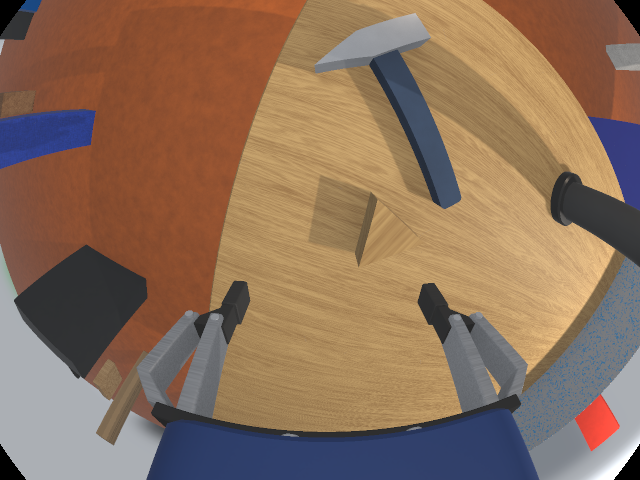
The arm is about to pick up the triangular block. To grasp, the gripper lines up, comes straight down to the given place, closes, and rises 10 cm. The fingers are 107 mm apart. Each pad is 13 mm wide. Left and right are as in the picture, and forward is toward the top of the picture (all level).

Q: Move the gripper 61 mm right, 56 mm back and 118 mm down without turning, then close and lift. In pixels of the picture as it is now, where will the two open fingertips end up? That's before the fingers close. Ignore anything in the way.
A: (335, 270) and (422, 270)

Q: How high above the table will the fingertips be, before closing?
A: 19 mm

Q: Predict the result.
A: The fingers miss it, and close on air.

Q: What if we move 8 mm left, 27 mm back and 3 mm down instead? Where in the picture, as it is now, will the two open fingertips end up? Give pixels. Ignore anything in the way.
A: (245, 320) and (399, 322)

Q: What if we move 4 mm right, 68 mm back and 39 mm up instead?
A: (260, 401) and (414, 399)

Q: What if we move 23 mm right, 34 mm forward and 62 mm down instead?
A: (294, 208) and (425, 212)

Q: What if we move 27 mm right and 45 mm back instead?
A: (296, 342) and (436, 336)

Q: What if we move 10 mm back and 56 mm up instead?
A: (225, 376) and (447, 374)

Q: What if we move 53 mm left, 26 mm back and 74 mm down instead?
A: (222, 266) and (331, 269)

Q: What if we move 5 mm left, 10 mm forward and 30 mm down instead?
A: (251, 255) and (401, 258)

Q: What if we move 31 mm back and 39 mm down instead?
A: (267, 293) and (396, 294)
